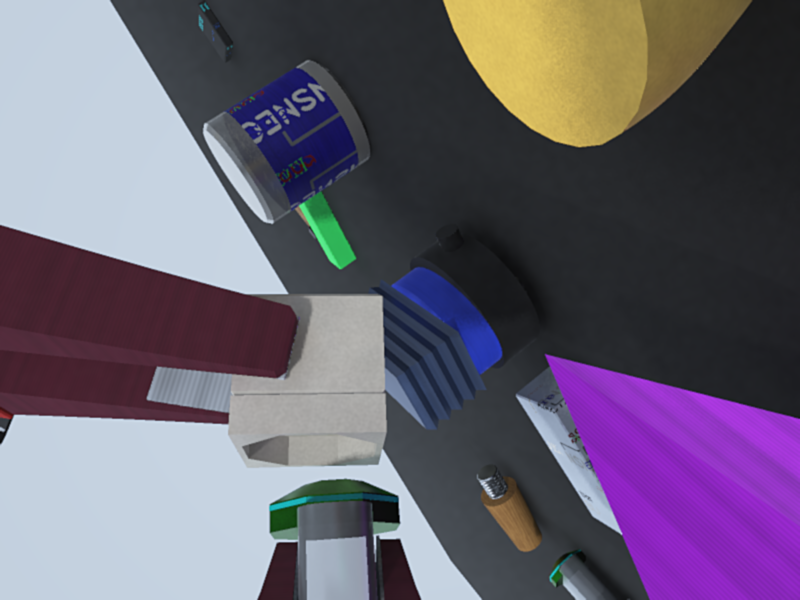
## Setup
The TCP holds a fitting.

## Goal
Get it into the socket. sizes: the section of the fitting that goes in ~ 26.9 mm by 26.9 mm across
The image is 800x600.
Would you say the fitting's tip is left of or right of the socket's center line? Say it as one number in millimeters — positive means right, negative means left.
5.0

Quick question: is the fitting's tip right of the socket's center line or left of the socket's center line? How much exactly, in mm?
right, 5.0 mm

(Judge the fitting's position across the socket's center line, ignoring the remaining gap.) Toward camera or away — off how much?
6.4 mm away from the camera.

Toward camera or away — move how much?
6.4 mm toward the camera.

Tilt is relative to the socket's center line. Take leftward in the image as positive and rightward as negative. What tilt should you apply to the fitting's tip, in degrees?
-2°
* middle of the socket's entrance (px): (310, 451)
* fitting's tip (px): (334, 484)
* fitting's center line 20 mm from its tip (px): (337, 583)
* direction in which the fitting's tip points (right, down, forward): [-0.08, -0.90, 0.42]
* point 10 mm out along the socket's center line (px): (310, 499)
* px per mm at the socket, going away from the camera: 1.1
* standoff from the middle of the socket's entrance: 5.9 mm
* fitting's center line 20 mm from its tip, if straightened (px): (333, 583)
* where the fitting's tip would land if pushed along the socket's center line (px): (334, 457)
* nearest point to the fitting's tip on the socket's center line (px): (310, 479)
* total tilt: 2 deg
